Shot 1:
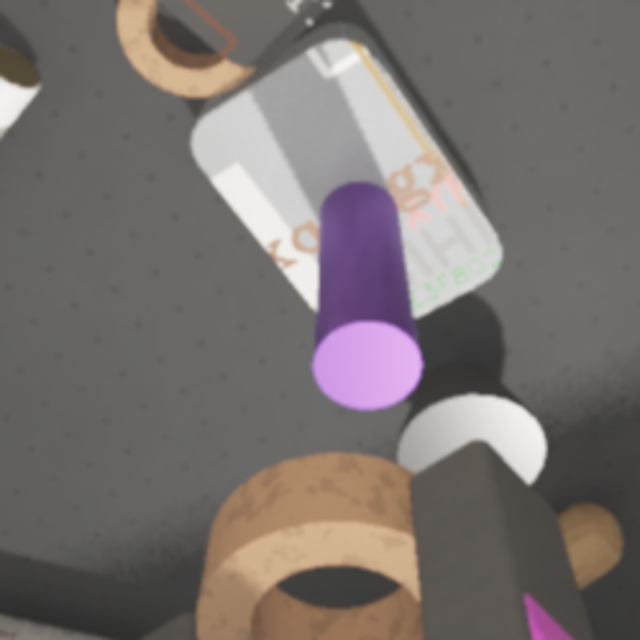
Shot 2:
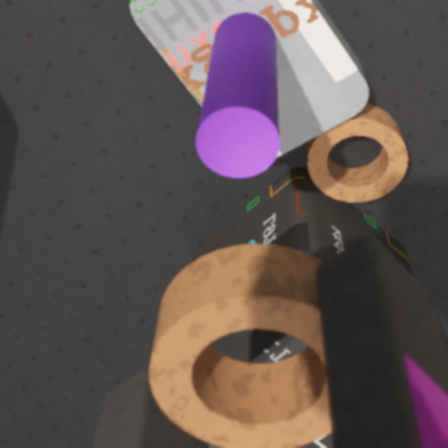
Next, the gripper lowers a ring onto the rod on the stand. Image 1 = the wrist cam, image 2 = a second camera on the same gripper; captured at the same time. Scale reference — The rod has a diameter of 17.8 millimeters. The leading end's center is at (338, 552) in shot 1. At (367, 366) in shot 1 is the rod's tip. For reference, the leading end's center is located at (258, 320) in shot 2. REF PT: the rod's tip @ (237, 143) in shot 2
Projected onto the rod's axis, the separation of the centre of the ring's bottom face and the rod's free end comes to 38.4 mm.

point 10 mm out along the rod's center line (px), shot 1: (369, 410)
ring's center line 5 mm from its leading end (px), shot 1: (338, 591)
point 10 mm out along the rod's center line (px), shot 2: (235, 174)
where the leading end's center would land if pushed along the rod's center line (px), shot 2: (261, 163)
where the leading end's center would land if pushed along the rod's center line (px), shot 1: (337, 341)
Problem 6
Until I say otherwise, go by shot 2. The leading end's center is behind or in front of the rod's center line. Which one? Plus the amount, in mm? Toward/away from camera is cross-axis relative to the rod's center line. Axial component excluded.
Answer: behind, 5 mm
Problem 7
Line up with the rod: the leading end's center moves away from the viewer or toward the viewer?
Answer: toward
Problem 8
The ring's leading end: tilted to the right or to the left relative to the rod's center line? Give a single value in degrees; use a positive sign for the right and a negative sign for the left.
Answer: 0
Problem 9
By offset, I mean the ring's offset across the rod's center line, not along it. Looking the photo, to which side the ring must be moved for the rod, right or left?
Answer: Left
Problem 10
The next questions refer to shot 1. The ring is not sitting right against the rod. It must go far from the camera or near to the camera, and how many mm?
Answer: Far from the camera, by 5 mm.
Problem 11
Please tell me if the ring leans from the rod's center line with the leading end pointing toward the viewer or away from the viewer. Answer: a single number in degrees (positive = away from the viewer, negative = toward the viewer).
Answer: 1
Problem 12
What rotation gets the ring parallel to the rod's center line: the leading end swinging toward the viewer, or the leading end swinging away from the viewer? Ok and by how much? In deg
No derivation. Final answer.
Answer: toward, 1 deg
